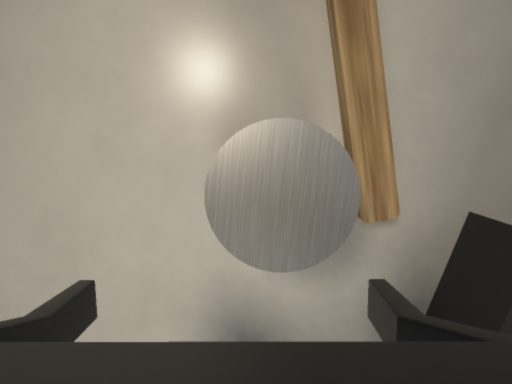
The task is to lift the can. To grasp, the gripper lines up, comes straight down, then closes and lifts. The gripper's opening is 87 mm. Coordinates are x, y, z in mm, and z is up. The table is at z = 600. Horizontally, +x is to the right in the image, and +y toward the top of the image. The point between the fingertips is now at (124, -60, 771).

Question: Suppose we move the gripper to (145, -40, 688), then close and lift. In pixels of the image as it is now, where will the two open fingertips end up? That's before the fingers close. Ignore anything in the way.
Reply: (201, 200) and (365, 199)

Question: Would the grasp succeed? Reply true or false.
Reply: true

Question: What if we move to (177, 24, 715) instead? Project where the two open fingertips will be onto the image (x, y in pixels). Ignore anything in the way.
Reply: (262, 64) and (461, 61)

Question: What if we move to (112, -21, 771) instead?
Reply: (49, 177) and (332, 175)

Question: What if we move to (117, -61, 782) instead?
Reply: (54, 318) and (354, 318)

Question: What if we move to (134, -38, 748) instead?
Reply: (146, 218) and (381, 216)

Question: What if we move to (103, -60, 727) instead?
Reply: (92, 257) and (290, 256)

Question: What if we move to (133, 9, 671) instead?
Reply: (182, 109) and (337, 107)

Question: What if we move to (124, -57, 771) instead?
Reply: (95, 290) and (368, 289)

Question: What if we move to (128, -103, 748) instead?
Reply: (136, 378) and (357, 378)
